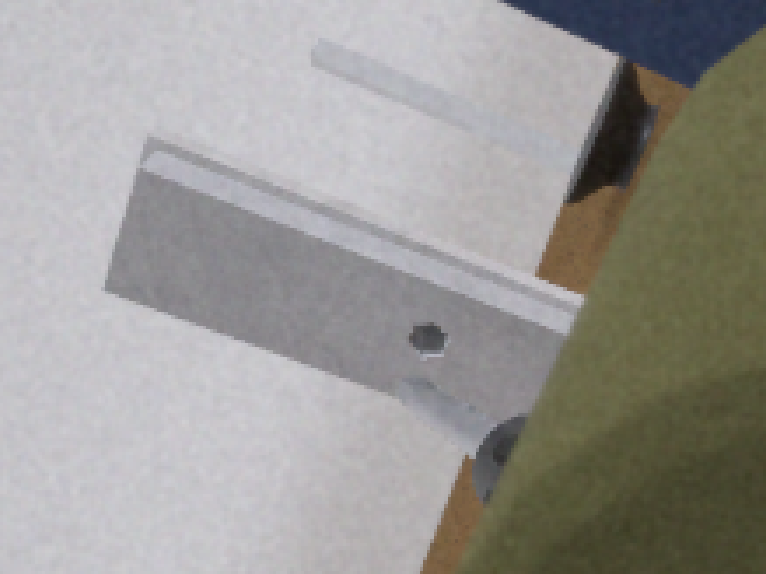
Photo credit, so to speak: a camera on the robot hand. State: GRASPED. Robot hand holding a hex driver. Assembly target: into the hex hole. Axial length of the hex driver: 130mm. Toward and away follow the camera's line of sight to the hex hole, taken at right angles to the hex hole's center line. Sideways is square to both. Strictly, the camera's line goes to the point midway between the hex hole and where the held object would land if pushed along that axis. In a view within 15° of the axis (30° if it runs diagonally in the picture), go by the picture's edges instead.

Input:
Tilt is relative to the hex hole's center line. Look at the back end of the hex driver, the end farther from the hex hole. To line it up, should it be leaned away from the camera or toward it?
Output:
Away
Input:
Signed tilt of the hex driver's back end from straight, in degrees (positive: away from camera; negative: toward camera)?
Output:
-26.3°
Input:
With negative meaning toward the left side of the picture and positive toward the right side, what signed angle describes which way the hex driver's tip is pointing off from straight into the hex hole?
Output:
-13.3°
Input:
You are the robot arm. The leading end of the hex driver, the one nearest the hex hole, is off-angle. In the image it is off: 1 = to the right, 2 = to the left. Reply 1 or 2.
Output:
2
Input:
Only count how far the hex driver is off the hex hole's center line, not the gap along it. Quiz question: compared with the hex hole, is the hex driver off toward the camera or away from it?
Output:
Away from it
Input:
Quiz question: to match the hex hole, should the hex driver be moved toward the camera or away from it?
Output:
Toward it
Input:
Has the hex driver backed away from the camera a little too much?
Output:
Yes
